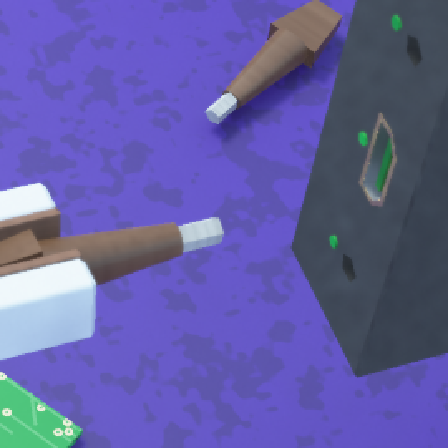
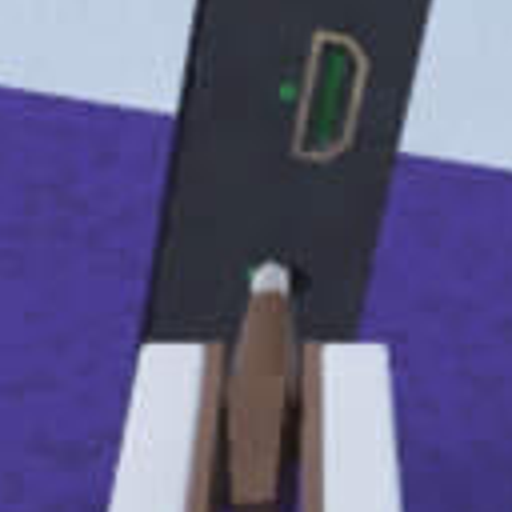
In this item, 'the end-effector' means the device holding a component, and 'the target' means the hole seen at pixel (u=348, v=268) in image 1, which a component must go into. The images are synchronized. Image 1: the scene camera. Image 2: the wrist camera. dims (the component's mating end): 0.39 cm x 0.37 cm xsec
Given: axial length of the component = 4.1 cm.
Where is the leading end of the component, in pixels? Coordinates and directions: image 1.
(218, 229)
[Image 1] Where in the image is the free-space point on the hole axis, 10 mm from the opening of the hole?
(287, 283)
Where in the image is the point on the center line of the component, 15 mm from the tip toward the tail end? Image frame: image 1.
(121, 252)
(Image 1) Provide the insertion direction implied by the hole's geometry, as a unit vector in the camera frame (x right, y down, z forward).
[0.94, -0.20, 0.28]
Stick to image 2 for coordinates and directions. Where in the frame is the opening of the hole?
(293, 281)
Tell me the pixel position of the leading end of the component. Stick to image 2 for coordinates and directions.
(271, 277)
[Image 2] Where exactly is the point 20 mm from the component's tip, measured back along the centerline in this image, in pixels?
(266, 385)
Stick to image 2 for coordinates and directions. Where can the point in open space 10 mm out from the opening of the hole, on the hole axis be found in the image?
(292, 325)
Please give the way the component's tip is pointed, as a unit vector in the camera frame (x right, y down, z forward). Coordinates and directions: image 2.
[0.00, -0.34, 0.94]
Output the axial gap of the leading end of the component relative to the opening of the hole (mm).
21.1
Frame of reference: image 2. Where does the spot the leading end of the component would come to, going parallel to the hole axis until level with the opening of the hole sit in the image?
(276, 188)
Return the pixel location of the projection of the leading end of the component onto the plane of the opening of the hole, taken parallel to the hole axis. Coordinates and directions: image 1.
(351, 196)
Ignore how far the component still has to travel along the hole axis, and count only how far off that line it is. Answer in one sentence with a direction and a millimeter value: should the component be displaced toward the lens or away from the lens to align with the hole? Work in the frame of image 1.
It should be displaced 8.1 mm away from the lens.
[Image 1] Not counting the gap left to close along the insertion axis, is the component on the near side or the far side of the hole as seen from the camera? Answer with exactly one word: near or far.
near
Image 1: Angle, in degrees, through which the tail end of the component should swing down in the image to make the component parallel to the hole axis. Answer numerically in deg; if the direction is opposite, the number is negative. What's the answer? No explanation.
0.0
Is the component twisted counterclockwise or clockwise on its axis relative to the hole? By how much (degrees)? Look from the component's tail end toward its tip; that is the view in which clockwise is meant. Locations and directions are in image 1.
Can't tell exactly from this view: somewhere between 10.0° counterclockwise and 39.0° counterclockwise. A closer look or another angle would help.
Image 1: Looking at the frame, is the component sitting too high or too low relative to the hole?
Too high
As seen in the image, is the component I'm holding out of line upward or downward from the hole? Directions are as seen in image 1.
upward
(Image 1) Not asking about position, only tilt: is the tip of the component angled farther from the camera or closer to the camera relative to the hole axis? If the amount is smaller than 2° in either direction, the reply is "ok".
ok
